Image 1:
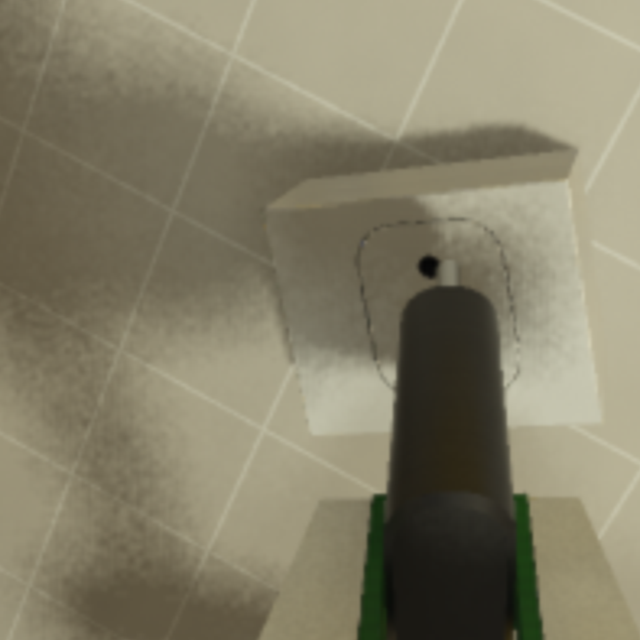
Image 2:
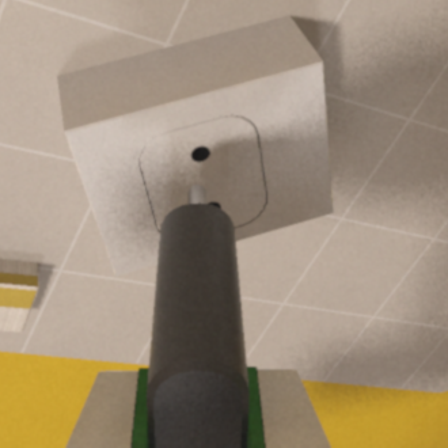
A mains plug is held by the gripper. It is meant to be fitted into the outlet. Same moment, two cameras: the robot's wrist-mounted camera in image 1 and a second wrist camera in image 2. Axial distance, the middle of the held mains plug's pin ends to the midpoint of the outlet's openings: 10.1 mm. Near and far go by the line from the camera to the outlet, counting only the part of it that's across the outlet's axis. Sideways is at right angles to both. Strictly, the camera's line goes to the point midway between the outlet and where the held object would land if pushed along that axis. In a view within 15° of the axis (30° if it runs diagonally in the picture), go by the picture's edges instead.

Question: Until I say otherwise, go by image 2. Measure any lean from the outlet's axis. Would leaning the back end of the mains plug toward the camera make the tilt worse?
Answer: Yes

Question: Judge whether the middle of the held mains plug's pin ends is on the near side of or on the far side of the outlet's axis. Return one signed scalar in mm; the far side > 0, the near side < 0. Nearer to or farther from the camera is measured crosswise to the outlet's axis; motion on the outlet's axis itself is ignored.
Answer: 3.2

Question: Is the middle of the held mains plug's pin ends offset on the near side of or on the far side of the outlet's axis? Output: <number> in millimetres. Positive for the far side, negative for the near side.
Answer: 3.2

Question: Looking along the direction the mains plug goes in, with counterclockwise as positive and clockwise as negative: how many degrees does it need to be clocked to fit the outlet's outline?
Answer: 11°

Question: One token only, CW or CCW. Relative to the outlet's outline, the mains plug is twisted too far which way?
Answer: CW

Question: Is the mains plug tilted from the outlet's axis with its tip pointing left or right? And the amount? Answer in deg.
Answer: 10 deg right

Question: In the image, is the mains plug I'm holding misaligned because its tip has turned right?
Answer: Yes
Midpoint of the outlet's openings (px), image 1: x=437, y=311
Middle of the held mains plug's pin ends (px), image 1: x=449, y=312
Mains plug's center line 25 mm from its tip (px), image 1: x=449, y=397
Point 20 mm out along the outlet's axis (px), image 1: x=412, y=354
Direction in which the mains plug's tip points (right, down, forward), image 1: [-0.02, -0.42, 0.91]
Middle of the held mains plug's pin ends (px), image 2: x=197, y=224
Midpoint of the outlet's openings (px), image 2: x=206, y=182
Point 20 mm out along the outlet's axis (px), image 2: x=226, y=236
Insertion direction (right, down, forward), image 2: [-0.24, -0.56, 0.79]
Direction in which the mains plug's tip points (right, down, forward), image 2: [-0.02, -0.42, 0.91]
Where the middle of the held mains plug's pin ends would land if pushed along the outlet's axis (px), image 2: x=188, y=198
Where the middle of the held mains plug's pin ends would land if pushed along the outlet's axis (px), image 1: x=460, y=292
